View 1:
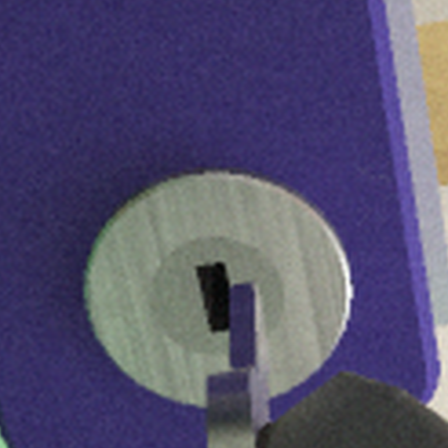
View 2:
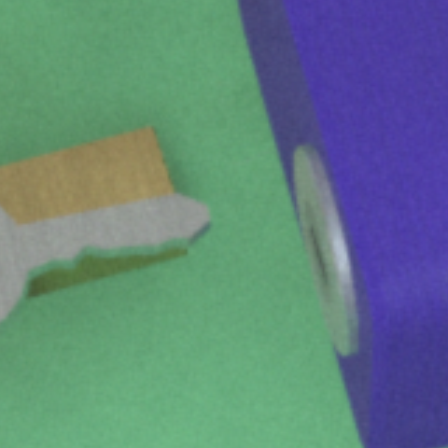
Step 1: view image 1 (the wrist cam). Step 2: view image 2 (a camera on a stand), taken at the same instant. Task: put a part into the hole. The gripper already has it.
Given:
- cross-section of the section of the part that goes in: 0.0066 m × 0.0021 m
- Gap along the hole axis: 11.7 mm
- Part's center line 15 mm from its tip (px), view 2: (81, 242)
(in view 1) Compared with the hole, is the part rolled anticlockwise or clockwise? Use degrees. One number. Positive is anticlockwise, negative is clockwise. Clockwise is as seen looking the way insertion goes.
0
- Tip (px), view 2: (208, 216)
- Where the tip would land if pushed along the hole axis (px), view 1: (249, 238)
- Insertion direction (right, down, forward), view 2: [0.97, -0.23, 0.09]
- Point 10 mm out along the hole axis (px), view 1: (215, 352)
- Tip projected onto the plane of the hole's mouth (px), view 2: (306, 194)
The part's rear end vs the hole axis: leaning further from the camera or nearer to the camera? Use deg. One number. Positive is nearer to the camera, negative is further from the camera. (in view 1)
1
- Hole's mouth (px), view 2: (318, 252)
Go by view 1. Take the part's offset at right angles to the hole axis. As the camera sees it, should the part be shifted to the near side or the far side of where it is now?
the far side
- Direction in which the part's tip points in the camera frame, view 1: [-0.01, -0.55, 0.83]
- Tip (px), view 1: (248, 300)
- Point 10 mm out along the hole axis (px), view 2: (235, 271)
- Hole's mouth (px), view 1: (217, 297)
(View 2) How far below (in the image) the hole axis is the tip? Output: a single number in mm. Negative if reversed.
-6.8
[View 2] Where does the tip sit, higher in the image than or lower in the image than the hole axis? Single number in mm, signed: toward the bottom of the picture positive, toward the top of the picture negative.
-6.8
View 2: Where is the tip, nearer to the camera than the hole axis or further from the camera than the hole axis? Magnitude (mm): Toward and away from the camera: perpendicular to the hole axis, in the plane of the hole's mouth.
1.0 mm nearer
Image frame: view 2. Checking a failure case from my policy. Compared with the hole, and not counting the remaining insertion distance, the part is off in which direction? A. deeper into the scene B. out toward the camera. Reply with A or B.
B
